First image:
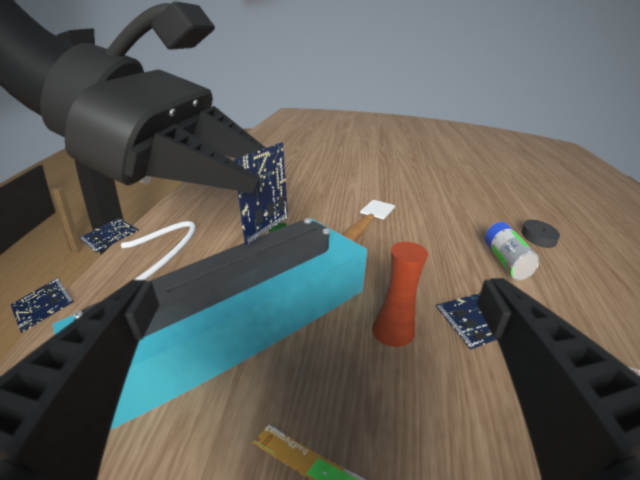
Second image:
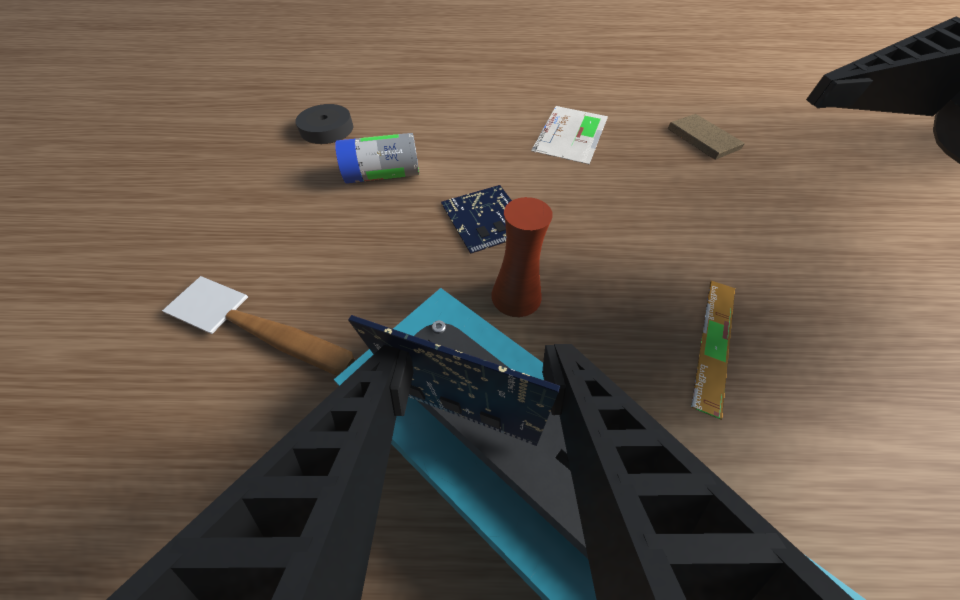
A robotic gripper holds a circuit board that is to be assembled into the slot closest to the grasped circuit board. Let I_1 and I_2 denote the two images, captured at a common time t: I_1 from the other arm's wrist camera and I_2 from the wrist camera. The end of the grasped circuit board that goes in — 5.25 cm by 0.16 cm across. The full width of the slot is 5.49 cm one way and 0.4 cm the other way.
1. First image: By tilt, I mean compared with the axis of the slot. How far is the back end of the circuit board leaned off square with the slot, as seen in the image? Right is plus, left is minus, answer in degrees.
-2°
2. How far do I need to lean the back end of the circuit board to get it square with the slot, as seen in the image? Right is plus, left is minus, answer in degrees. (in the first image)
2°
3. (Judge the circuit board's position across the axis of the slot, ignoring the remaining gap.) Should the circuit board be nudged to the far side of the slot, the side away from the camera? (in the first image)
No
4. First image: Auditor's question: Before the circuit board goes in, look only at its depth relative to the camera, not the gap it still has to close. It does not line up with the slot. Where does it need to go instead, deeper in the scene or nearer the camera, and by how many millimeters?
Nearer the camera, 5.3 mm
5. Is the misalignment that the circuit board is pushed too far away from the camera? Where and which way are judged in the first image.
Yes
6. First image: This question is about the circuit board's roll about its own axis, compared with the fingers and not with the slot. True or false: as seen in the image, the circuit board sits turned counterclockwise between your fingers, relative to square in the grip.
False
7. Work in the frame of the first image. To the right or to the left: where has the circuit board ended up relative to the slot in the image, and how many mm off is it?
To the left, 15.4 mm
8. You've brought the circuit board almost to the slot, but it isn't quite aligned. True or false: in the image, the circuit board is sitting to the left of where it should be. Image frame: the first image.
True
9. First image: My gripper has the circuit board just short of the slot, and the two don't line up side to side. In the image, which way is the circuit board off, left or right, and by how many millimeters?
Left, 15.4 mm
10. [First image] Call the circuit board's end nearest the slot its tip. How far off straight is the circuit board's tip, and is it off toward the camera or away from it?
4°, toward the camera
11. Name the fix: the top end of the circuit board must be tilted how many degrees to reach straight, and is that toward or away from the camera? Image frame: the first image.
4 degrees toward the camera
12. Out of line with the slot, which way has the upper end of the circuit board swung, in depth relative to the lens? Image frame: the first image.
Away from the lens
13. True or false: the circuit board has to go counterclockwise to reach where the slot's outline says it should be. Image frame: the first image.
False.
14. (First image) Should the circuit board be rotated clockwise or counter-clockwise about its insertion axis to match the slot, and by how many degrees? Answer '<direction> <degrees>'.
clockwise 20
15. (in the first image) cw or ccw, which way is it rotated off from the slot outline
ccw
